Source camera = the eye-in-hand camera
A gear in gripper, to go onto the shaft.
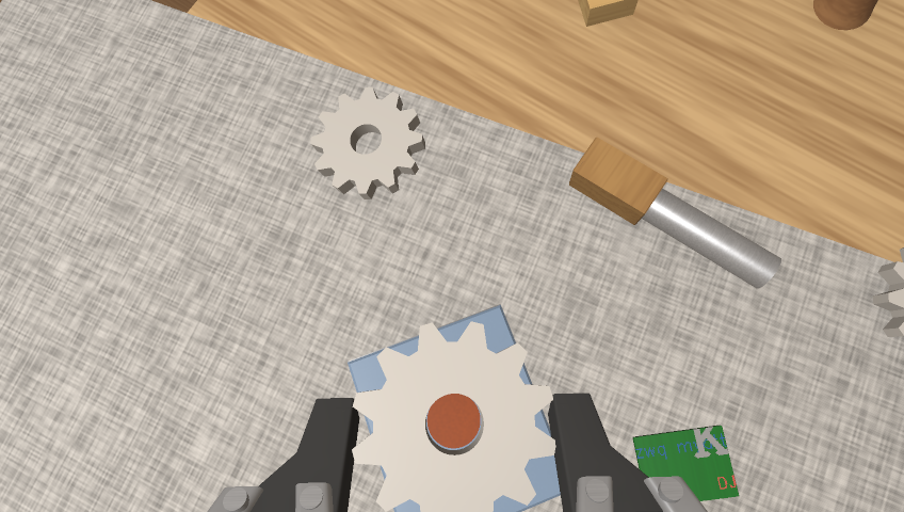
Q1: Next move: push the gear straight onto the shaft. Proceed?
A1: Yes. It's lined up and straight, so slide it straight on.
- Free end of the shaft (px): (453, 420)
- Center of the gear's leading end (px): (453, 420)
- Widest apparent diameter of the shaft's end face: 56 px
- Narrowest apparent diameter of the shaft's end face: 53 px
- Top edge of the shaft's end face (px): (453, 392)
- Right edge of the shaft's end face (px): (480, 420)
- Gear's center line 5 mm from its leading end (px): (454, 422)
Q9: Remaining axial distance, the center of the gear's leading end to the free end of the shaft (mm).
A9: Hard to tell from nearly end-on: about 0 to 10 mm. A side view would help.
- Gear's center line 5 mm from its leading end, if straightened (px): (453, 422)
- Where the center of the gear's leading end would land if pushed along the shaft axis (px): (453, 420)
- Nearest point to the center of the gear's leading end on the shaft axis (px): (453, 420)
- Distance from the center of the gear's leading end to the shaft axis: 0 mm
